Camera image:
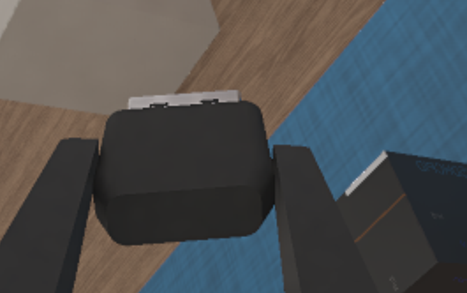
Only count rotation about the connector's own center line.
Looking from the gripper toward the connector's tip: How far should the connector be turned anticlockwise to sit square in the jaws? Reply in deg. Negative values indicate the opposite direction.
-6
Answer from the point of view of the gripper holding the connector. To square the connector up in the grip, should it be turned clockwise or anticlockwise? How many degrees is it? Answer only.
clockwise, 6°
